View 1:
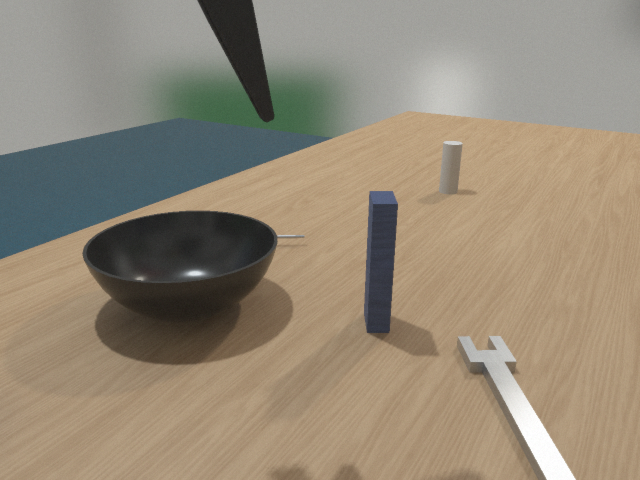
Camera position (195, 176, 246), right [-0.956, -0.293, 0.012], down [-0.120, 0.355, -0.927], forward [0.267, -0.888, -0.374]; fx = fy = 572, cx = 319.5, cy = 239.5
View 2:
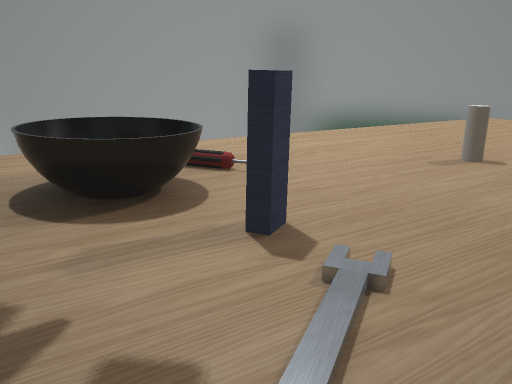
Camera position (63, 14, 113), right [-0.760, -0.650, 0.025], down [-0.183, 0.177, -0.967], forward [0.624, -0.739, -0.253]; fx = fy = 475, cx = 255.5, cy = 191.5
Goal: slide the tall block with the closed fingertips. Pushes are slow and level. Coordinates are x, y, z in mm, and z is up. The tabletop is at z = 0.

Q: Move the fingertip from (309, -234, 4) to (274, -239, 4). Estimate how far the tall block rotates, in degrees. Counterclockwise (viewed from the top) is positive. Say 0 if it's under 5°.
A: 21
